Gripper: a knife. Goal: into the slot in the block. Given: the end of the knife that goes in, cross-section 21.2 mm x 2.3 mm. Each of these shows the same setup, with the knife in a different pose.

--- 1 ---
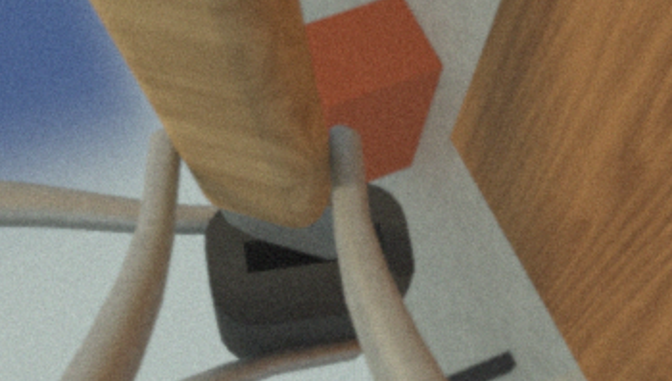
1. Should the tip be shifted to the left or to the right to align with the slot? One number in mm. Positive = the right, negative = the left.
3.8
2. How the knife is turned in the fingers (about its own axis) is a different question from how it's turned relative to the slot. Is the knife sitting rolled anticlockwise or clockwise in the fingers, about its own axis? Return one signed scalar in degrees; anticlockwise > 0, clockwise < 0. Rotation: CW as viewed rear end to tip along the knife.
-18.6
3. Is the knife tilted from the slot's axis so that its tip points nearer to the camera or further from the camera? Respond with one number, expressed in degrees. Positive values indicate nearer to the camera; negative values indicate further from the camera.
-1.9

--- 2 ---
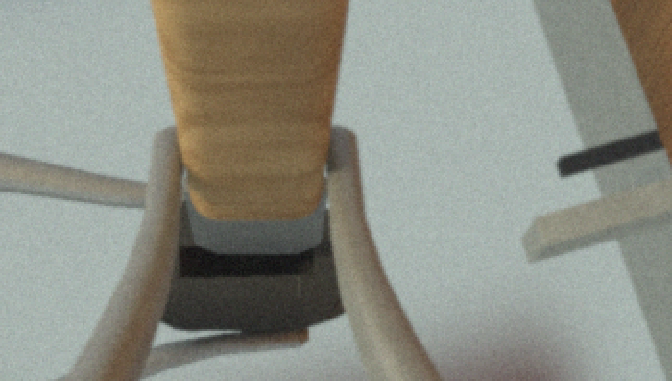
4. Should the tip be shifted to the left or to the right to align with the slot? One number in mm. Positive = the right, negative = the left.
-3.0
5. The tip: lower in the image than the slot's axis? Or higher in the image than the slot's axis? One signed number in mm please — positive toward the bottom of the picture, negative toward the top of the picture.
-1.6
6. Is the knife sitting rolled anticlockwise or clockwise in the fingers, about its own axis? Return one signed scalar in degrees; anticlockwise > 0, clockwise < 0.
0.0
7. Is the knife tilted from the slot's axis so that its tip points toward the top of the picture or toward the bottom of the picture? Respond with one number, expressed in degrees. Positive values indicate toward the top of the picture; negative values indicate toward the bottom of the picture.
-14.6

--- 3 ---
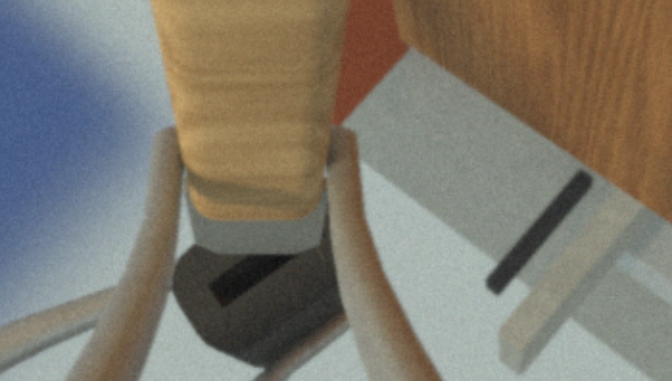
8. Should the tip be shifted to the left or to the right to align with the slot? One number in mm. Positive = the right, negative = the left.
-2.2
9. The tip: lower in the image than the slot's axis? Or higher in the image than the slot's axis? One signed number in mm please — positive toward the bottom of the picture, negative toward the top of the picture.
2.2
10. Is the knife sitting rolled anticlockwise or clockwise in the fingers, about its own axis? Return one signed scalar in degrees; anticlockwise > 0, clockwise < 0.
0.0
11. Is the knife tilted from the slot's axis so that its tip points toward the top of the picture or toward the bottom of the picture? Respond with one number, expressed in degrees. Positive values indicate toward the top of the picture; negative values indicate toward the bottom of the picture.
-5.1
